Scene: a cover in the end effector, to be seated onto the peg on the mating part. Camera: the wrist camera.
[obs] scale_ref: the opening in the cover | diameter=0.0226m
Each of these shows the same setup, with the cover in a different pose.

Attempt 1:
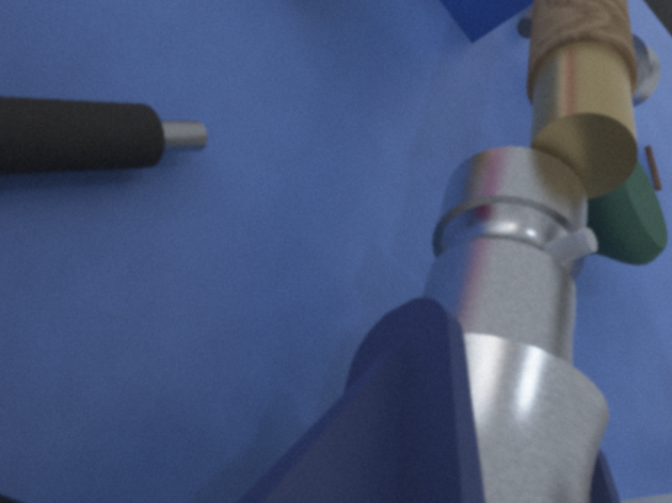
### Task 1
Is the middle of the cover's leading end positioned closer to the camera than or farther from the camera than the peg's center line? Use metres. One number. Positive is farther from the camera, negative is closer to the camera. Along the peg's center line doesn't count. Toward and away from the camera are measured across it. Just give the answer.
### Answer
0.011
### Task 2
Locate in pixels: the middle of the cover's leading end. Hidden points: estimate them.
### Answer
(514, 203)
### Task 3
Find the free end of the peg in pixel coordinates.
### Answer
(582, 158)
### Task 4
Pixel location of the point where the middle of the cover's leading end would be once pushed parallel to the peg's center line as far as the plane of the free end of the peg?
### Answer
(515, 200)
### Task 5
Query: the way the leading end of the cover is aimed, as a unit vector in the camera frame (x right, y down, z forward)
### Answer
[0.19, -0.74, 0.64]

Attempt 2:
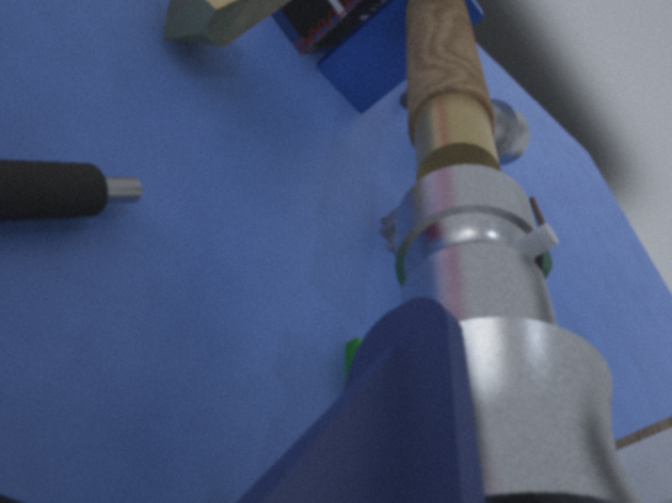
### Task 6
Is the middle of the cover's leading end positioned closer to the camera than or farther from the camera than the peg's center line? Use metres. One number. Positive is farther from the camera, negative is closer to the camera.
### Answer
0.000
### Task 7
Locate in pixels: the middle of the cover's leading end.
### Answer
(463, 222)
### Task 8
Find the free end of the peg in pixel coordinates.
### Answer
(458, 180)
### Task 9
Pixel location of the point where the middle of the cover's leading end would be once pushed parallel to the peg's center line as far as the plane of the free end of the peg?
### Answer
(457, 179)
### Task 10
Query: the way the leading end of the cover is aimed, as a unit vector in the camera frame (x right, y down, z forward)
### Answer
[-0.04, -0.65, 0.76]

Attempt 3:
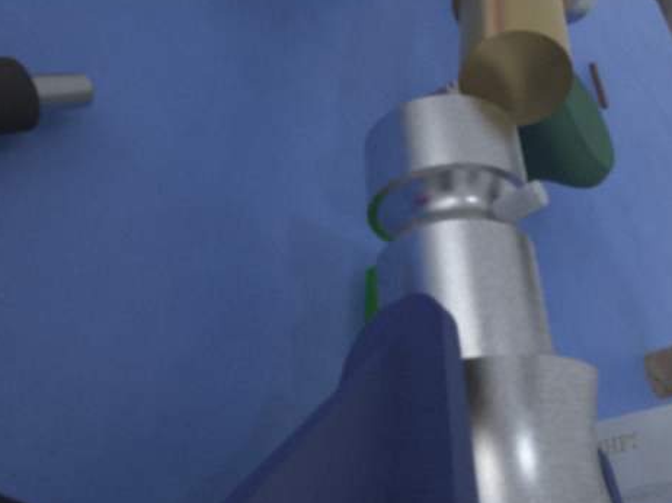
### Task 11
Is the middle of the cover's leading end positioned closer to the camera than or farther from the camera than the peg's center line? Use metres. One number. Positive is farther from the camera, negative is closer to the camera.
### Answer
0.011
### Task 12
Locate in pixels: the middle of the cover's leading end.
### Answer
(441, 148)
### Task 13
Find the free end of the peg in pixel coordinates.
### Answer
(515, 82)
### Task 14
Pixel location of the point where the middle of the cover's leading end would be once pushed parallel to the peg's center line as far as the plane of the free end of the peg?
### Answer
(441, 130)
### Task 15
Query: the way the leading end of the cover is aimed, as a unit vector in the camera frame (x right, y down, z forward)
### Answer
[-0.10, -0.89, 0.45]

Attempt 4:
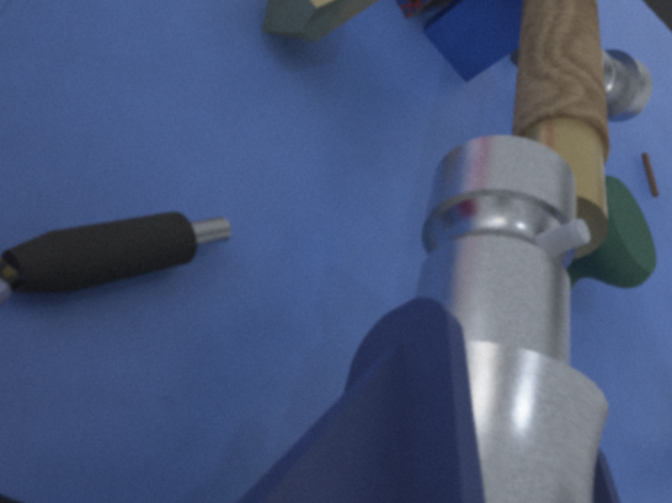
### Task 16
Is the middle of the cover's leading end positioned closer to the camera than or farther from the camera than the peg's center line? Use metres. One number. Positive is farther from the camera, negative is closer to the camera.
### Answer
-0.012
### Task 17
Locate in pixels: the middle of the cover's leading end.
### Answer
(503, 191)
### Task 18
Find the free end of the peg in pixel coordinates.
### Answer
(559, 229)
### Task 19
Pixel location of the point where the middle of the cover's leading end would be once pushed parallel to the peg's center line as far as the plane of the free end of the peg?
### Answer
(503, 187)
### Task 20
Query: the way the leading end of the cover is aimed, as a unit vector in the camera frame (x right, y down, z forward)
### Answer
[0.14, -0.78, 0.60]

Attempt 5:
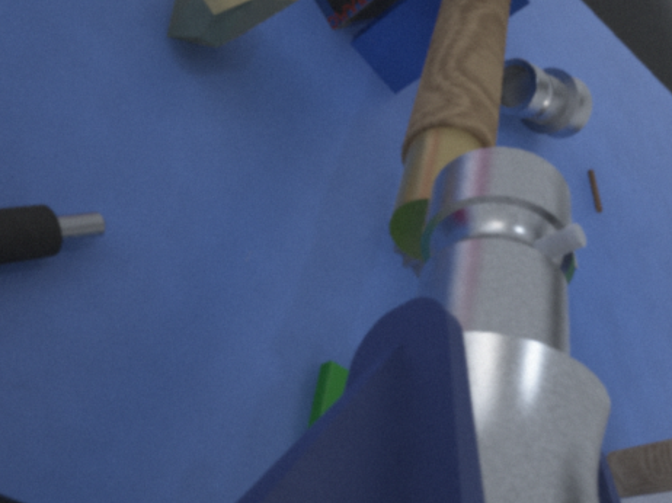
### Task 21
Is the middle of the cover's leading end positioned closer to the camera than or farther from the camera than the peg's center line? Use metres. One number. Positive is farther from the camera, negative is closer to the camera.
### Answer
-0.012
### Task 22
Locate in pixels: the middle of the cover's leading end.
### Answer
(499, 203)
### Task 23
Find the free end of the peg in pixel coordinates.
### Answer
(433, 232)
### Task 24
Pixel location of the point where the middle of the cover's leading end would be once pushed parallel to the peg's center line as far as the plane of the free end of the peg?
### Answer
(499, 200)
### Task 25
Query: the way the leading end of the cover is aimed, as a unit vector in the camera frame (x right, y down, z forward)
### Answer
[0.13, -0.74, 0.66]

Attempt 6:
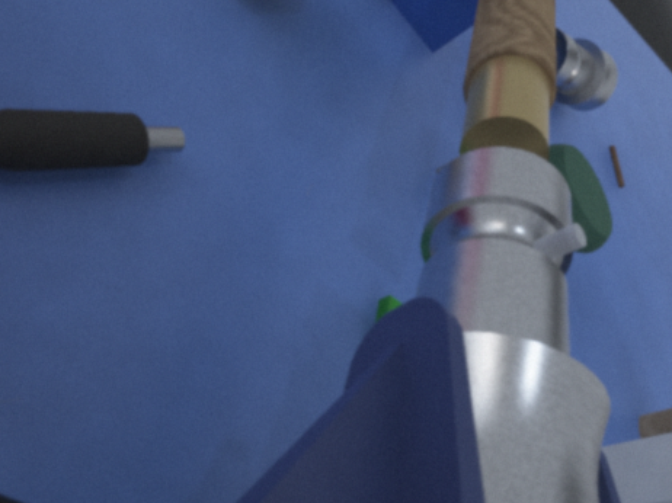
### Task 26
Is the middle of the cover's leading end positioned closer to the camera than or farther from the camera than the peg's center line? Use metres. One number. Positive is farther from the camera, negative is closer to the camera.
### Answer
0.000
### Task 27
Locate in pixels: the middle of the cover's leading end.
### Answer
(499, 203)
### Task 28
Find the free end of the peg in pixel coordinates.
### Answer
(503, 154)
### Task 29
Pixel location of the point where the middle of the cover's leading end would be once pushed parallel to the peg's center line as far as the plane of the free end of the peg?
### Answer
(503, 154)
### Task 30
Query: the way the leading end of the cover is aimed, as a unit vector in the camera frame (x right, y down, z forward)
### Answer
[0.13, -0.74, 0.66]

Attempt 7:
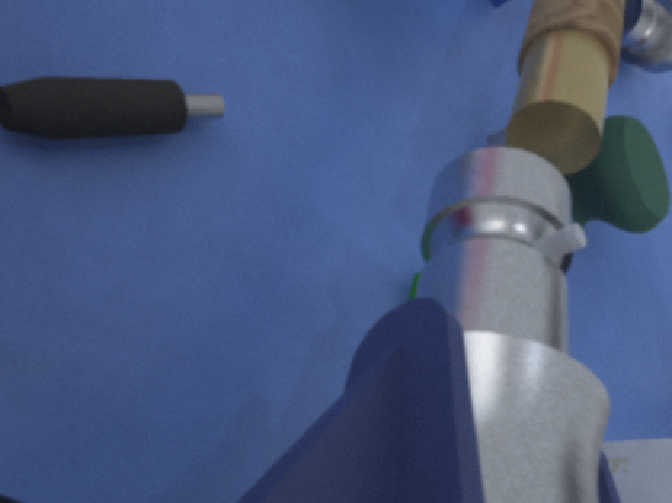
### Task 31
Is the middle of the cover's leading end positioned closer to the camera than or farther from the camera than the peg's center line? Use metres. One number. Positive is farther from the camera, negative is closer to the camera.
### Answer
0.006
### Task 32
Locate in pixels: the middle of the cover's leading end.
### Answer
(499, 203)
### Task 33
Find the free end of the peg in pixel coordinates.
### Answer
(552, 140)
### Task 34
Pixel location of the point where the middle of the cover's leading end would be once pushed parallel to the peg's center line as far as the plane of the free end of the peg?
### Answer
(512, 153)
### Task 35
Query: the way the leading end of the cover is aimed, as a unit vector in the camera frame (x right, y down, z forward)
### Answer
[0.13, -0.74, 0.66]

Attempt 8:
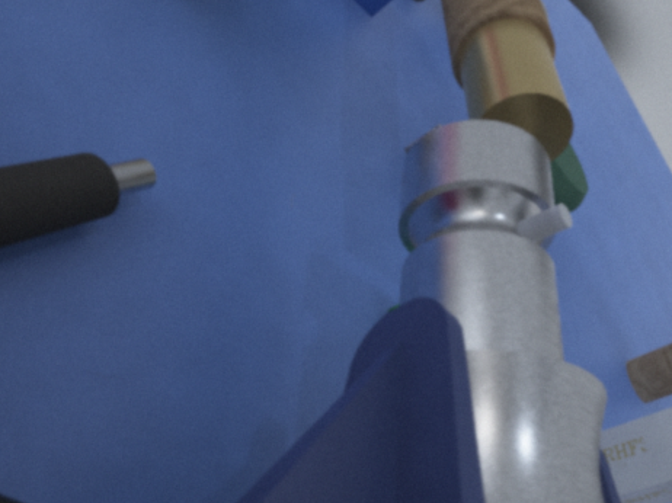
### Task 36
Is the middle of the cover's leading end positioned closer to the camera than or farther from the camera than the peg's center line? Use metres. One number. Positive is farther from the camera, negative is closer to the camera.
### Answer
0.001
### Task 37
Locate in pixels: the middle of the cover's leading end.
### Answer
(475, 174)
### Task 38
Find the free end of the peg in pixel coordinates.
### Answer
(523, 135)
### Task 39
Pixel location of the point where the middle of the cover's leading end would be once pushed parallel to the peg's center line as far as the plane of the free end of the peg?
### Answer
(472, 152)
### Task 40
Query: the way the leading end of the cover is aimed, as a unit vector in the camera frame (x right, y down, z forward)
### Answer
[0.02, -0.84, 0.55]
